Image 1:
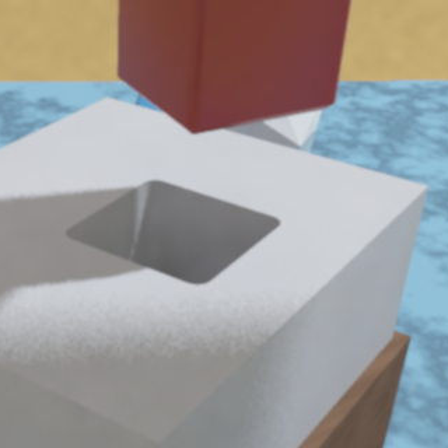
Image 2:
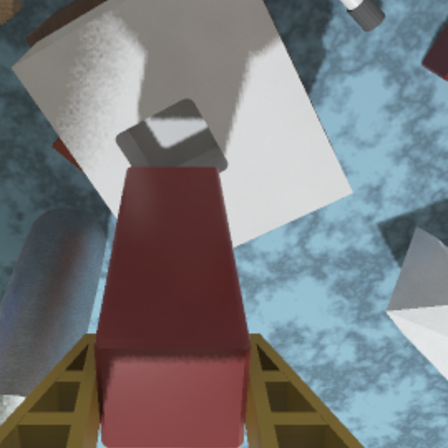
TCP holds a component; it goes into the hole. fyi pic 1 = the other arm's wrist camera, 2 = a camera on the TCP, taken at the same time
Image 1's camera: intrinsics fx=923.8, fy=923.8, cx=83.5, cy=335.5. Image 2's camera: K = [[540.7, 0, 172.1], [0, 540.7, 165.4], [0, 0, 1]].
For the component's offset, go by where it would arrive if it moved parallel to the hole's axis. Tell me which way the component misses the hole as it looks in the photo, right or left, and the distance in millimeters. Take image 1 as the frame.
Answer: Right, 6.2 millimeters
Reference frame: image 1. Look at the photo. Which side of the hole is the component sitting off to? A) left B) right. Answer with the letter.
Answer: B
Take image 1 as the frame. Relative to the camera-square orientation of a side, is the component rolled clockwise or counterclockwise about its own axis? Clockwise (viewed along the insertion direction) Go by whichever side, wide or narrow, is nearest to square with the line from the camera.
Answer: Counterclockwise
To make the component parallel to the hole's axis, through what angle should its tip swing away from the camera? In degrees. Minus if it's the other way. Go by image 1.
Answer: -1
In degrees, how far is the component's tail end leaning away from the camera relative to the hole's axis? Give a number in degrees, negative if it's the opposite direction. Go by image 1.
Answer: -1
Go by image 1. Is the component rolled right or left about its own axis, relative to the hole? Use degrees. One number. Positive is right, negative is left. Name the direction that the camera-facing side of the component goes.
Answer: -29
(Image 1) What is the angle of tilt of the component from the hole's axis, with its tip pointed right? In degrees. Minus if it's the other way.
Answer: +1
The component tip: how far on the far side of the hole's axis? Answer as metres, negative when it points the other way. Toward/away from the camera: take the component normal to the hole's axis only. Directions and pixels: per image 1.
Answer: +0.0036
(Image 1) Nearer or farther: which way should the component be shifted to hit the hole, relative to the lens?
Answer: Nearer
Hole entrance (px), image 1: [174, 227]
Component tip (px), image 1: [221, 94]
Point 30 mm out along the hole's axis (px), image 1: [185, 57]
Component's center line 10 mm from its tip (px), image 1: [227, 33]
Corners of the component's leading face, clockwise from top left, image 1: [122, 81], [246, 60], [328, 108], [192, 134]
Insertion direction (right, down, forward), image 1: [0.00, 0.82, 0.57]
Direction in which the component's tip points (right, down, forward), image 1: [0.01, 0.81, 0.58]
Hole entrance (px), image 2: [172, 152]
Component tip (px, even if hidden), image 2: [172, 206]
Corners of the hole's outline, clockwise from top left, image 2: [112, 136], [190, 95], [231, 167], [156, 204]
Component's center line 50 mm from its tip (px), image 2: [172, 319]
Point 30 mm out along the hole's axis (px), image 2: [173, 196]
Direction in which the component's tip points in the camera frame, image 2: [0.00, -0.42, 0.91]
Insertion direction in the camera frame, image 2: [-0.01, -0.43, 0.90]
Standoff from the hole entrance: 0.0231 m
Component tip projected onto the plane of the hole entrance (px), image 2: [172, 172]
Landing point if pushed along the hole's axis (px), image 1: [210, 220]
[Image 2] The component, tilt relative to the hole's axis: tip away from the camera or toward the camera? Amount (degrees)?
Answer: Away, 1 degree
